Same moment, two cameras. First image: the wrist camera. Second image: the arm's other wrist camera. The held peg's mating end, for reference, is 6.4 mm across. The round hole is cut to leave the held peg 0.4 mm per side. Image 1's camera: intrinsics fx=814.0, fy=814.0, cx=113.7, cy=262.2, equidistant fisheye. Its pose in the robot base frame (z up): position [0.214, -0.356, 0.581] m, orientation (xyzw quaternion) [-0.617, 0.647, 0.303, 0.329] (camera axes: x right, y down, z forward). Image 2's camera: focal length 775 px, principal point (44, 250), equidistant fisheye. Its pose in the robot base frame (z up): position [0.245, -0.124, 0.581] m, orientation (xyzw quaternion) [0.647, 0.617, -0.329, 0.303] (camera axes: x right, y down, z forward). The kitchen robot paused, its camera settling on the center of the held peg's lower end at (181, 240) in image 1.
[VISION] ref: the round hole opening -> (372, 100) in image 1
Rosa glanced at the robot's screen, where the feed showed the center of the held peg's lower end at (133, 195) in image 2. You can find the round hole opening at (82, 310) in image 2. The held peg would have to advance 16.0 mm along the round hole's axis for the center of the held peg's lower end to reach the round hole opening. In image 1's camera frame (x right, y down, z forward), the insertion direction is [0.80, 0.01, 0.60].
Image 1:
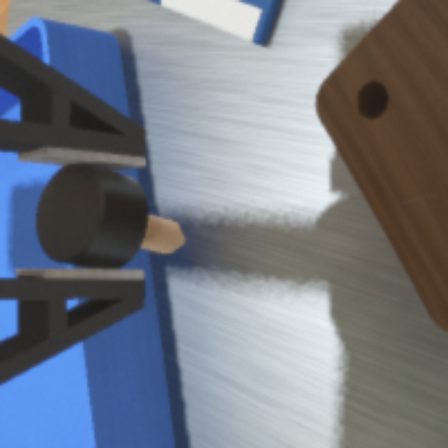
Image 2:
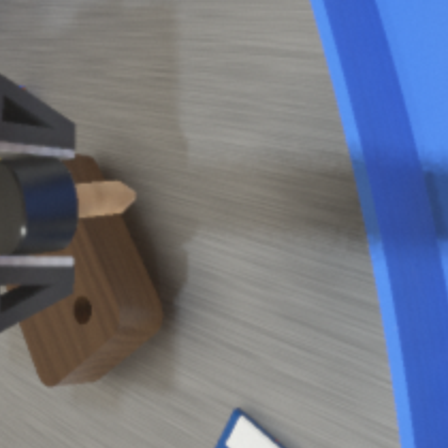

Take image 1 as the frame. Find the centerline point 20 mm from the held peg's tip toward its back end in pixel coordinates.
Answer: (108, 221)

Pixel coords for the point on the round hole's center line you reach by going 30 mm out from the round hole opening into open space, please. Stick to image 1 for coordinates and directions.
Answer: (262, 70)

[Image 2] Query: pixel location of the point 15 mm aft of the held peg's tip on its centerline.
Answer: (70, 201)

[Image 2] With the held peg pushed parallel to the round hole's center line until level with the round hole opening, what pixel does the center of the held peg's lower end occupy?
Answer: (187, 199)

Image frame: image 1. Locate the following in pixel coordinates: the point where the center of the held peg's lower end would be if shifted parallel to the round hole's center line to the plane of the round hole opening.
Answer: (238, 243)

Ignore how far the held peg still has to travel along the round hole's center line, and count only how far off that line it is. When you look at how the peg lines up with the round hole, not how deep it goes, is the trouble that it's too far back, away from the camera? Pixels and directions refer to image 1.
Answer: Yes

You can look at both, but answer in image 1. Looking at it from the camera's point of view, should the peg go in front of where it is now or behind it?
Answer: front

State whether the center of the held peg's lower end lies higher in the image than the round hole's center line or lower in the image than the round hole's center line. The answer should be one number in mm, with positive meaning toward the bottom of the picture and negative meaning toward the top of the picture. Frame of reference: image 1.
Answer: 32

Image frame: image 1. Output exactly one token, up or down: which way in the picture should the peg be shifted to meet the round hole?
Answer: up

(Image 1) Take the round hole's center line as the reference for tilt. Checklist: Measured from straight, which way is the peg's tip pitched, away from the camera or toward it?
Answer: The tip is pitched 5° away from the camera.

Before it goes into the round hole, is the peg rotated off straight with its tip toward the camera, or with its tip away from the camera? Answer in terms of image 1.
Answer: It's rotated with its tip away from the camera.

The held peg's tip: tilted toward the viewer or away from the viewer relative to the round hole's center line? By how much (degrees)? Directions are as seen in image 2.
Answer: Toward, 7°

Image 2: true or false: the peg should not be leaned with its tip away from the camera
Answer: false
